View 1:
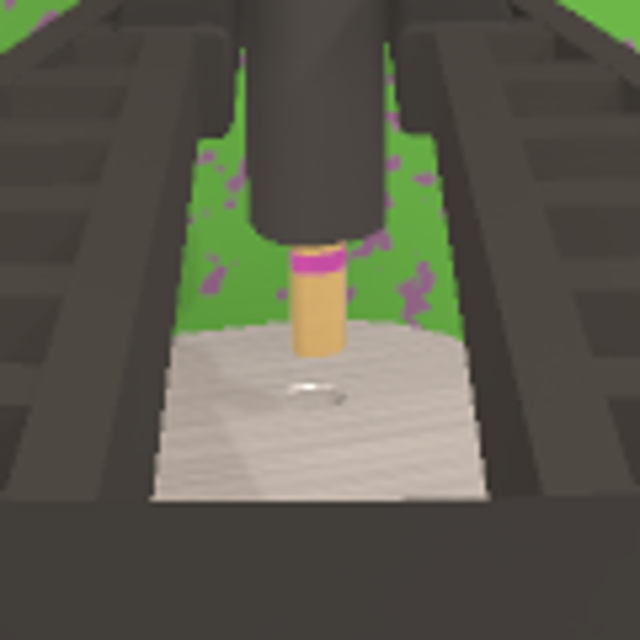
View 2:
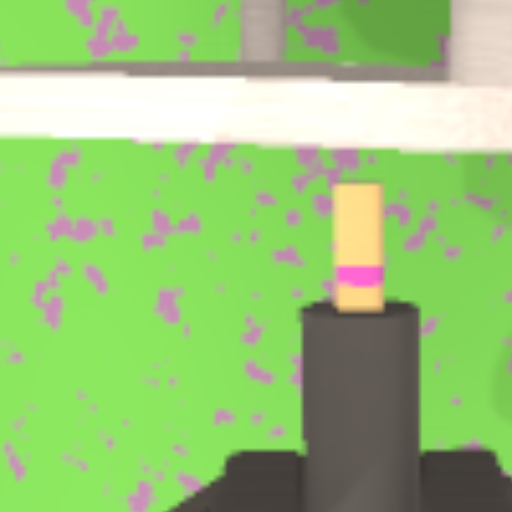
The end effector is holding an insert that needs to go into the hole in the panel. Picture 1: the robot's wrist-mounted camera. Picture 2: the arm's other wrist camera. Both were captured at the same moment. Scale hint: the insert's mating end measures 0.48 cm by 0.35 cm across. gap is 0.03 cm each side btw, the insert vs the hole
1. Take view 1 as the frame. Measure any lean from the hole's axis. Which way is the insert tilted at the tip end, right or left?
Right
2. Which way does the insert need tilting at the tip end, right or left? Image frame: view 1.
Left
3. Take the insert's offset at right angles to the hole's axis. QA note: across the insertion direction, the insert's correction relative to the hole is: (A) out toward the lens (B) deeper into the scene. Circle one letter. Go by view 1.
B
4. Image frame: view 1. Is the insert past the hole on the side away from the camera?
No
